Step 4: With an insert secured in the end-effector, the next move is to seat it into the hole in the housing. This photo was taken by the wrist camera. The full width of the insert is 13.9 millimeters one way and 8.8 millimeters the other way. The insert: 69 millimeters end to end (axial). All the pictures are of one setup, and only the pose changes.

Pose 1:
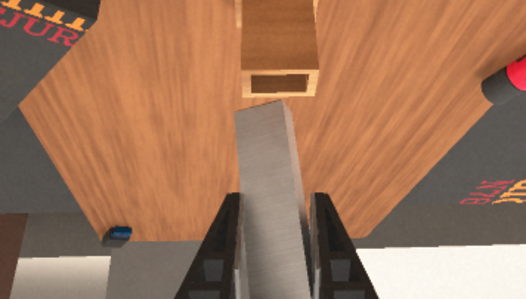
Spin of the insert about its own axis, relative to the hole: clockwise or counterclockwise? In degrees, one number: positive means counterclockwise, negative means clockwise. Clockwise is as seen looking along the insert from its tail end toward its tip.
19

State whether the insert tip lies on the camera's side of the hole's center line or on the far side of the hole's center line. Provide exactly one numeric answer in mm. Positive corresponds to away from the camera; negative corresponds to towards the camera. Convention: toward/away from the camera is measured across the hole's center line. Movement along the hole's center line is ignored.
4

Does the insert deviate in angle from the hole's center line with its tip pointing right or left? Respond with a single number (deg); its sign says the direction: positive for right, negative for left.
-5
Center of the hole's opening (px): (279, 83)
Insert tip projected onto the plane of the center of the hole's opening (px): (262, 90)
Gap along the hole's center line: 6 mm

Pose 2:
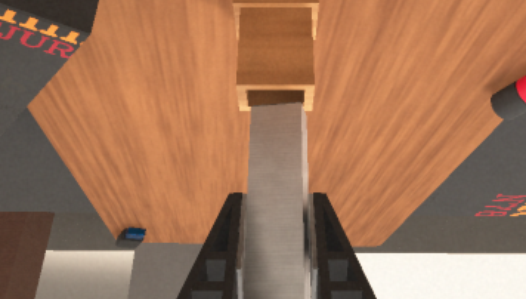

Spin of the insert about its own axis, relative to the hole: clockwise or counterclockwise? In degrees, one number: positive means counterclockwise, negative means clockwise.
11

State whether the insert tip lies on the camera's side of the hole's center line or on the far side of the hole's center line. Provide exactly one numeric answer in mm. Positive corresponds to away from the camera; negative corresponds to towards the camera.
2

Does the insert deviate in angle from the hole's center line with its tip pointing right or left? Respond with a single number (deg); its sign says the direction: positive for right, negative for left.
0
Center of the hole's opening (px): (275, 98)
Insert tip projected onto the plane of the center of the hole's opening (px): (279, 101)
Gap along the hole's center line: 2 mm

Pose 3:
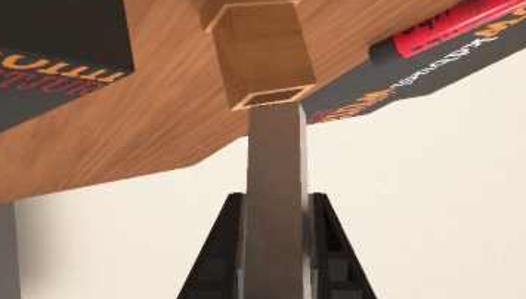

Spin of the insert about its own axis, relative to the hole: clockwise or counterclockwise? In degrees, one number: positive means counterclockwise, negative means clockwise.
37

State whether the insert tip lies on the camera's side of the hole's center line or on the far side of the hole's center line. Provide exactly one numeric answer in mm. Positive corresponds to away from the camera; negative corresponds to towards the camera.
-2

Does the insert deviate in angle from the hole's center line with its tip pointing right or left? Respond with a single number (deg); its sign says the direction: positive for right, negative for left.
14
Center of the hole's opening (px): (273, 97)
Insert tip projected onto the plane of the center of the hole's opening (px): (274, 95)
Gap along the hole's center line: 4 mm

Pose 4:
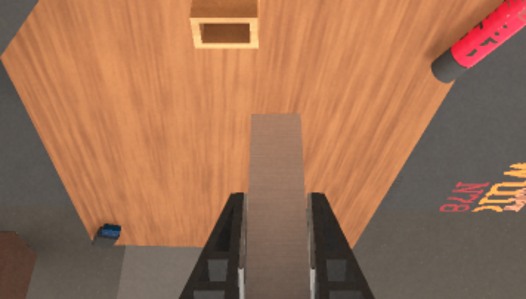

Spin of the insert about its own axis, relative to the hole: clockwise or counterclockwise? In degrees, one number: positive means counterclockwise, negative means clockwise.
1

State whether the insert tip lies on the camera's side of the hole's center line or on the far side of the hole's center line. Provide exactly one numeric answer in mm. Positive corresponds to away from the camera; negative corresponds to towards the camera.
1

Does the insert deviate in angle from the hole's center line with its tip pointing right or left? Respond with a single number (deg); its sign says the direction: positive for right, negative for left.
0
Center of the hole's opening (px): (225, 33)
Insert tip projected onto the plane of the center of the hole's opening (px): (275, 37)
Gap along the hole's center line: 30 mm

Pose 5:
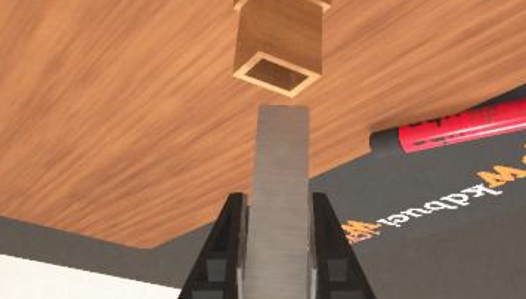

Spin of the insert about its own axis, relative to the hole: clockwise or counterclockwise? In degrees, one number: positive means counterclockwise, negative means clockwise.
32

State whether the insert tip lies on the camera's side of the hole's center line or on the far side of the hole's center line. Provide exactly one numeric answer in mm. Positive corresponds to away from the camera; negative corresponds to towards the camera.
2

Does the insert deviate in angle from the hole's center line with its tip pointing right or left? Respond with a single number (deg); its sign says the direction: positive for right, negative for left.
0
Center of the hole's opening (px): (276, 75)
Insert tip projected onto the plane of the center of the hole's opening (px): (286, 79)
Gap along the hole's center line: 11 mm

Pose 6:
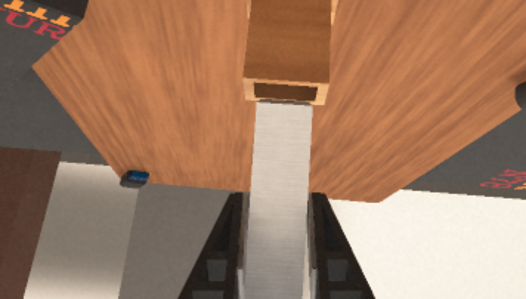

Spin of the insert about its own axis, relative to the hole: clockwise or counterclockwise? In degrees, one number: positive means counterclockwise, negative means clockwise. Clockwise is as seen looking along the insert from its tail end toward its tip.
1

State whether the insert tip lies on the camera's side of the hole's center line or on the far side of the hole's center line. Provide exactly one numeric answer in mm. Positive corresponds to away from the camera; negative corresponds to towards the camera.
2
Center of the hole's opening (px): (285, 92)
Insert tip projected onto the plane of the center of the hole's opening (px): (285, 95)
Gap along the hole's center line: 1 mm

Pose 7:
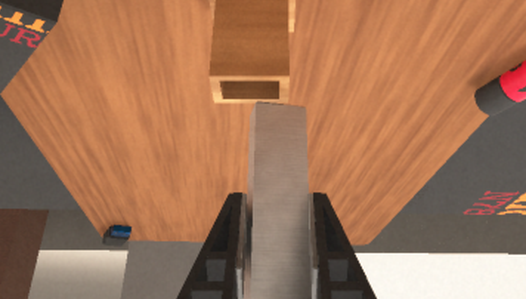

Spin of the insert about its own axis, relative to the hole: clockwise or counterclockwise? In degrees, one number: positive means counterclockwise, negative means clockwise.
-13

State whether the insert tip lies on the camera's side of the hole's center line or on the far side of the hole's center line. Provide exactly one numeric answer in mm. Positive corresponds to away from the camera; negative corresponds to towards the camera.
6

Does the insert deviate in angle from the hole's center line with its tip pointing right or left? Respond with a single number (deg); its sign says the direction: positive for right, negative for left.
0
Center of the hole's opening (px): (250, 90)
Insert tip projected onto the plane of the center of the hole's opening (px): (277, 100)
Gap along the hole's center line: 3 mm

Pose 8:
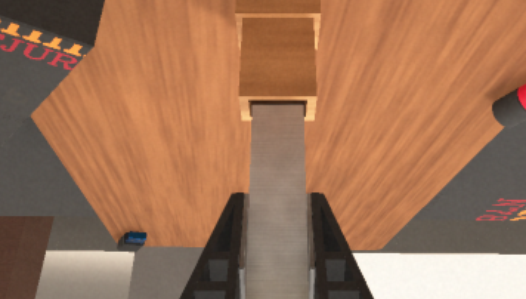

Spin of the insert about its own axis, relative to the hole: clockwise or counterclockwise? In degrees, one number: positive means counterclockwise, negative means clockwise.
0

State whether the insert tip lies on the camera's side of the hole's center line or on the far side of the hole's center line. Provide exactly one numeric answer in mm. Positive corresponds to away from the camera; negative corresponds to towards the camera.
0

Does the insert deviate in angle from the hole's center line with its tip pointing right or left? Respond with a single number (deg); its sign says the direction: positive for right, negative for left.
0
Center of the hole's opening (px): (277, 108)
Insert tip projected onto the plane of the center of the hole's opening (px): (277, 108)
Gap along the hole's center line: 0 mm
